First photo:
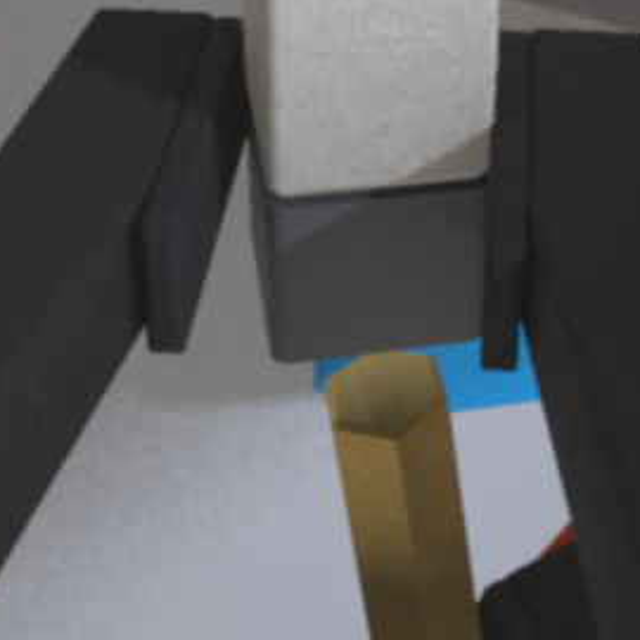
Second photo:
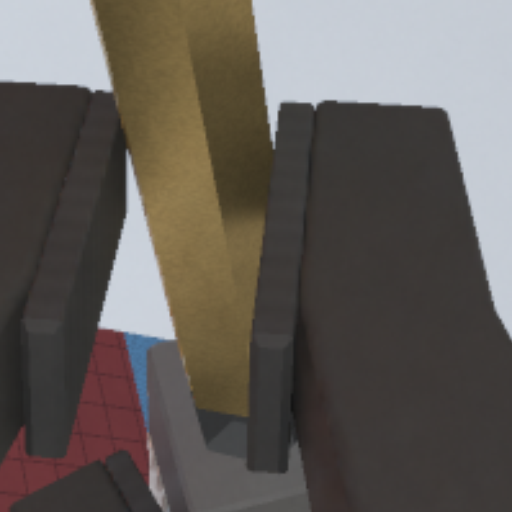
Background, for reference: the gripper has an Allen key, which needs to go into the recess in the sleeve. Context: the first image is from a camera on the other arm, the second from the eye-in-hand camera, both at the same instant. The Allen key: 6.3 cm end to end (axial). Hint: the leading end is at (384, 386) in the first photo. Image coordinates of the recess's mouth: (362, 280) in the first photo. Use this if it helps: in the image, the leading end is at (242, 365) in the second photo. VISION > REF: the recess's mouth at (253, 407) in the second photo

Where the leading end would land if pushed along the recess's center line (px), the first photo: (385, 288)
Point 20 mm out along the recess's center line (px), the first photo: (361, 491)
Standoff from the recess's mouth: 8.9 mm
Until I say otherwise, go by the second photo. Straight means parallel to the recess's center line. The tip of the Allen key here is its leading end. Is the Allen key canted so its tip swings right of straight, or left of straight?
Right
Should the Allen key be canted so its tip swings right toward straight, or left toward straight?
Left
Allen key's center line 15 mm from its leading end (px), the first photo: (407, 533)
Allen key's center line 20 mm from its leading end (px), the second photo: (214, 226)
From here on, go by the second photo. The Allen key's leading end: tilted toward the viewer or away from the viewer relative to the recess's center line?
Away
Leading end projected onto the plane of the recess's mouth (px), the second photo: (239, 422)
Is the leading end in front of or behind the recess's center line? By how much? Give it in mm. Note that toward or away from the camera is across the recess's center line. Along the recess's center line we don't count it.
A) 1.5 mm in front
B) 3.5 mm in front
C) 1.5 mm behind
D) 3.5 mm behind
A
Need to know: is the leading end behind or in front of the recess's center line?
In front
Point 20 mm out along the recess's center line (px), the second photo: (262, 269)
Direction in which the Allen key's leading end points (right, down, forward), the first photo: [-0.10, -0.88, -0.46]
